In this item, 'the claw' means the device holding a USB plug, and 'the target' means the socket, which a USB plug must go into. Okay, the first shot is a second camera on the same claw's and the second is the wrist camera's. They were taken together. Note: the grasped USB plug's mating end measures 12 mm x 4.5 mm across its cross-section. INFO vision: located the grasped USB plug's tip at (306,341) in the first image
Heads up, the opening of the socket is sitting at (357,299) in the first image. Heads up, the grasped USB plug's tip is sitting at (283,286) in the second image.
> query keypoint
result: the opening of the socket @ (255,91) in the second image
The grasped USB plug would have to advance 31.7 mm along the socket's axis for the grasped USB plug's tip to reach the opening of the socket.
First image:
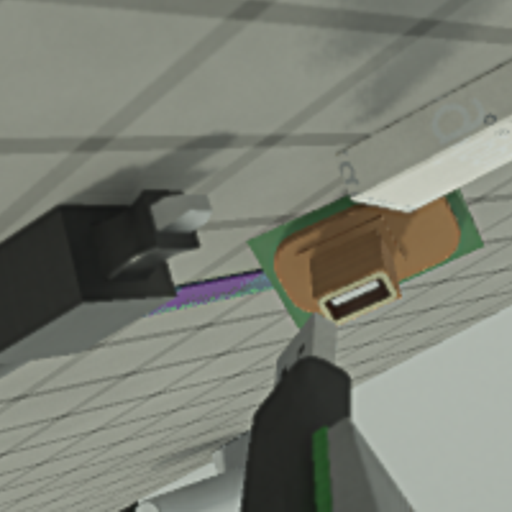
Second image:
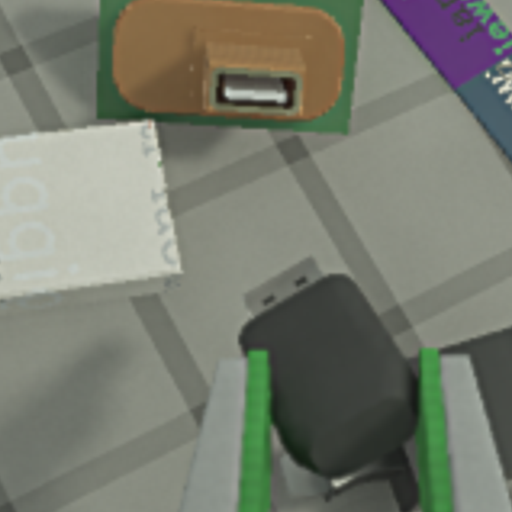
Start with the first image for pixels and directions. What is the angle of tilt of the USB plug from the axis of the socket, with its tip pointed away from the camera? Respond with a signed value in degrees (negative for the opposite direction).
-3.1
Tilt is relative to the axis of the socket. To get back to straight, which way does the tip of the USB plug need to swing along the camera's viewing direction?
Away from the camera
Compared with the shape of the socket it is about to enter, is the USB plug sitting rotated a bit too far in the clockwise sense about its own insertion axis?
No
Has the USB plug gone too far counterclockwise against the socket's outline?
Yes
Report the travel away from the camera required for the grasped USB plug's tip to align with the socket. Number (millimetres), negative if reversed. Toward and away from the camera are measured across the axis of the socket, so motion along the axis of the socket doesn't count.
17.5
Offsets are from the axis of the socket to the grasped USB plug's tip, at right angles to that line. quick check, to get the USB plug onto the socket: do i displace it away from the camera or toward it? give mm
away from the camera, 17.5 mm
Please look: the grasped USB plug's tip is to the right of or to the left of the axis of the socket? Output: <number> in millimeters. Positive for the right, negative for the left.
-9.9
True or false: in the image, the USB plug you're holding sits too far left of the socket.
True
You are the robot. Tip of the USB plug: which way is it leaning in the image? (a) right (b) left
a
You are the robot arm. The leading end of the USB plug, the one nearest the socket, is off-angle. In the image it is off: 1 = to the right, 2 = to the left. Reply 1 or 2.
1
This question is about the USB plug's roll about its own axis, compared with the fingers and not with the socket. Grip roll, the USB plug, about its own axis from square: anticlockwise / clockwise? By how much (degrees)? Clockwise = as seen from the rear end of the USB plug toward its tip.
Anticlockwise, 25.7°
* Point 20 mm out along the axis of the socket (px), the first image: (369,371)
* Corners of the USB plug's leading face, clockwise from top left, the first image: (314,310), (338,323), (299,371), (276,358)
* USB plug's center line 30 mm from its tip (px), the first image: (293,503)
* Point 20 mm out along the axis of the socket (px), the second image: (265,130)
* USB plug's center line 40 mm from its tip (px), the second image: (357,425)
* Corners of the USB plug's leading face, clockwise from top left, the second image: (240,295), (311,253), (325,277), (254,318)
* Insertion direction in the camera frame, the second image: [-0.13, -0.42, 0.90]
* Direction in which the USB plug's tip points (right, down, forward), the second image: [-0.27, -0.42, 0.87]
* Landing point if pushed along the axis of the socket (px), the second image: (266,206)
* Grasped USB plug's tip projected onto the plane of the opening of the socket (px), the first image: (297,228)
